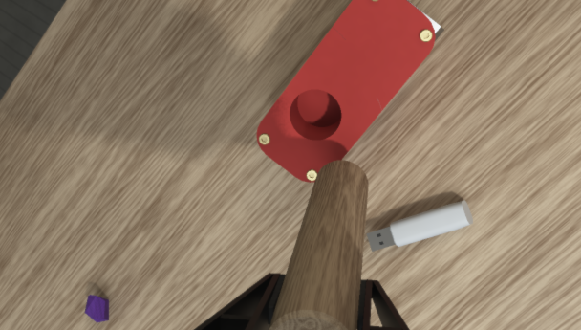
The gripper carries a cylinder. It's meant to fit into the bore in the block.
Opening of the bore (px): (315, 115)
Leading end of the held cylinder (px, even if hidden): (341, 184)
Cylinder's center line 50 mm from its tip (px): (328, 251)
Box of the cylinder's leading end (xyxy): [318, 161, 366, 206]
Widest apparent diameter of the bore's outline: 52 px
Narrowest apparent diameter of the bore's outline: 50 px
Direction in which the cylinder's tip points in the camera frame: [0.12, -0.31, 0.94]
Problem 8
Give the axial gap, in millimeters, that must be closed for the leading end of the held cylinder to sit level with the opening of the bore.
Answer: Can't tell exactly when looking along the axis: roughly 1 to 25 mm. A look from the side would help.
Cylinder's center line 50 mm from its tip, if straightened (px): (329, 243)
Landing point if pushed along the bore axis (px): (345, 166)
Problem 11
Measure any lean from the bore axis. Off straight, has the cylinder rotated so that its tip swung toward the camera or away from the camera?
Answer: Toward the camera
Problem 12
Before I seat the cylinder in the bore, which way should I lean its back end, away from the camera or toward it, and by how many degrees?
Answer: Toward the camera, by 3 degrees.
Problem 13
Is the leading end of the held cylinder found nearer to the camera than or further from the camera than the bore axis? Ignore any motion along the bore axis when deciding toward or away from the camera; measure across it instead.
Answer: Further
